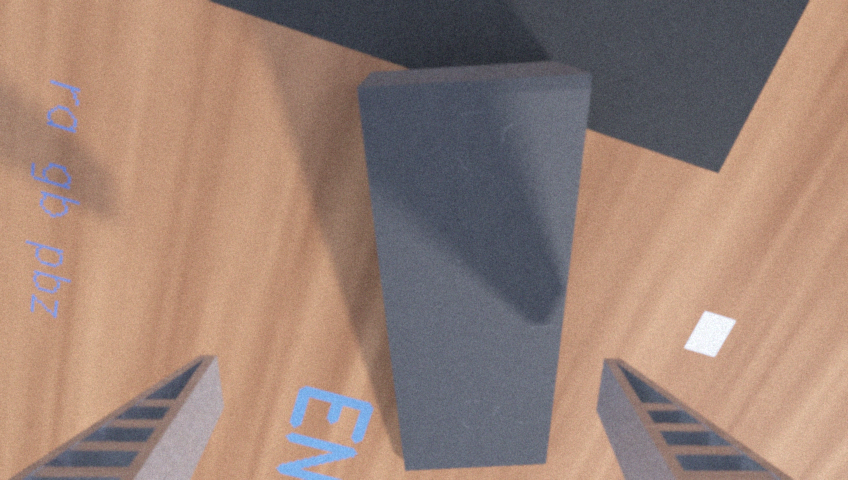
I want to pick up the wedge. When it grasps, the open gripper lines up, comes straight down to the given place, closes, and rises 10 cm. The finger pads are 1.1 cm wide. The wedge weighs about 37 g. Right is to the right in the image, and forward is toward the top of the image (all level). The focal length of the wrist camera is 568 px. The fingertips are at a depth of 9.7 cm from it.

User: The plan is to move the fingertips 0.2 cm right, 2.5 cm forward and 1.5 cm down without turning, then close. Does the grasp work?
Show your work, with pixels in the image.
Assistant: Open fingertips: [243, 214] and [604, 218]
Their height above the table: 1.0 cm
Way in: clear.
The fingers overlap it by 1.1 cm from their tips.
Width at the pads: 3.3 cm
Once gripped, the pads press on it about 5° from head-on.
Weight: about 37 g
Center of mass: [470, 253], 0.8 cm horizontally from the middle of where it's gripped
The pads can hold that.
Answer: Yes

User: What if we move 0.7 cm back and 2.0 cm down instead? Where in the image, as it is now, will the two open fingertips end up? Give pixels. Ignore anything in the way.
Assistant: [255, 352] and [568, 355]

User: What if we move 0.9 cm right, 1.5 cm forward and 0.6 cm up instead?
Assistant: [254, 324] and [682, 327]

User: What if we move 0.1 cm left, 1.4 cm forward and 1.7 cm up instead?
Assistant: [160, 369] and [644, 373]
